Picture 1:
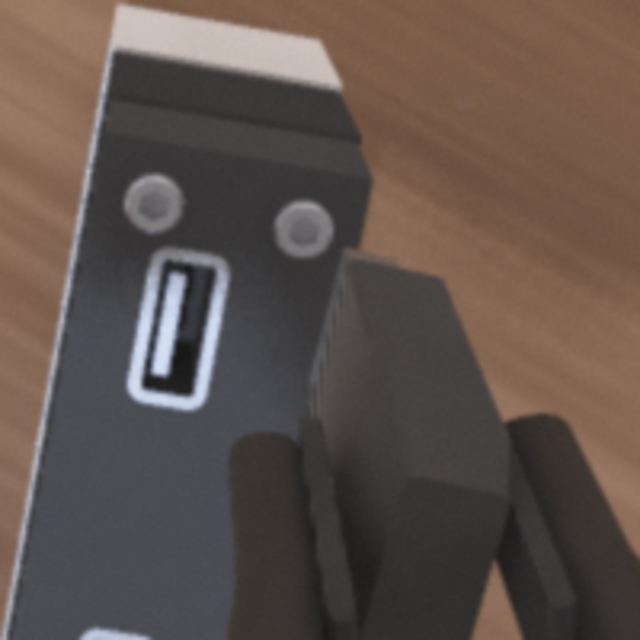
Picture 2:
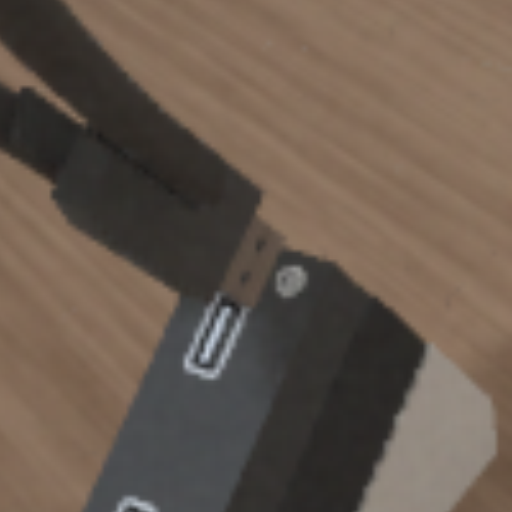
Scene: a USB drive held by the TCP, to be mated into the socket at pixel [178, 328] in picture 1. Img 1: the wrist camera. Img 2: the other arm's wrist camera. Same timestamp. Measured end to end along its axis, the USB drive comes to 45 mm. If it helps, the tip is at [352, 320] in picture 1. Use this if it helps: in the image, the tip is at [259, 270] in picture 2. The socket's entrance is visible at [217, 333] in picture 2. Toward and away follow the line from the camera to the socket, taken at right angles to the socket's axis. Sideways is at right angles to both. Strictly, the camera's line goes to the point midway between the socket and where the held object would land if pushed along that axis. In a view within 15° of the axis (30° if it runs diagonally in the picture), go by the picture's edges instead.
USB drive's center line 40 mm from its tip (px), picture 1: [414, 562]
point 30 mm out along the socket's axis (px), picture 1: [181, 460]
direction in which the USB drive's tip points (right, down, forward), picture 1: [-0.01, -0.17, 0.99]
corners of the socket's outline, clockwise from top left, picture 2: [220, 294], [245, 302], [214, 373], [189, 364]
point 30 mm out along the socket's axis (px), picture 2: [119, 261]
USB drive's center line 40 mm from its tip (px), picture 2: [113, 165]
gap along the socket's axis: 15.3 mm
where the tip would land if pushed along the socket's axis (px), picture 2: [303, 307]
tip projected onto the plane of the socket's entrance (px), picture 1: [335, 265]

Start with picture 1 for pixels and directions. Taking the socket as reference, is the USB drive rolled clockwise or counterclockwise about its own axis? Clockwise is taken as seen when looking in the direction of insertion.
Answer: clockwise

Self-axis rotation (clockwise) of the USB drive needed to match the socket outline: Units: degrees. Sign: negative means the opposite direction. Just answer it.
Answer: -3

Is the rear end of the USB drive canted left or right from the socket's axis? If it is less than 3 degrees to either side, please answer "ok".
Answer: ok

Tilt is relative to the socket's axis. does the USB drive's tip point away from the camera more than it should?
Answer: no

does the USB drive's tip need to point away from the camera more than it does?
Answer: yes

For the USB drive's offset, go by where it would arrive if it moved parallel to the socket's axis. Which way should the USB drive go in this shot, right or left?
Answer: It should go left.

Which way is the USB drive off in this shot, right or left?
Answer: It's off to the right.

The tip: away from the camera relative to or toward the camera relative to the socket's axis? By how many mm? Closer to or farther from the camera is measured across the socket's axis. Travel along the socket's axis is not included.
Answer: toward, 3.5 mm

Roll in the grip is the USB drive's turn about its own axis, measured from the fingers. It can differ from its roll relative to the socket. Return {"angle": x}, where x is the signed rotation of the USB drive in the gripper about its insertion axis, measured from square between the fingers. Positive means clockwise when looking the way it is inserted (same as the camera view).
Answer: {"angle": 17}

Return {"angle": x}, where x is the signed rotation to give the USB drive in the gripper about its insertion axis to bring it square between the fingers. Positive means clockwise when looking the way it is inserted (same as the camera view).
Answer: {"angle": -17}

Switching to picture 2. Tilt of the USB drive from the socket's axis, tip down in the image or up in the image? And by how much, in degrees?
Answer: up, 3 degrees

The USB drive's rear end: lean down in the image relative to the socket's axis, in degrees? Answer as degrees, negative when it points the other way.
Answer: 3
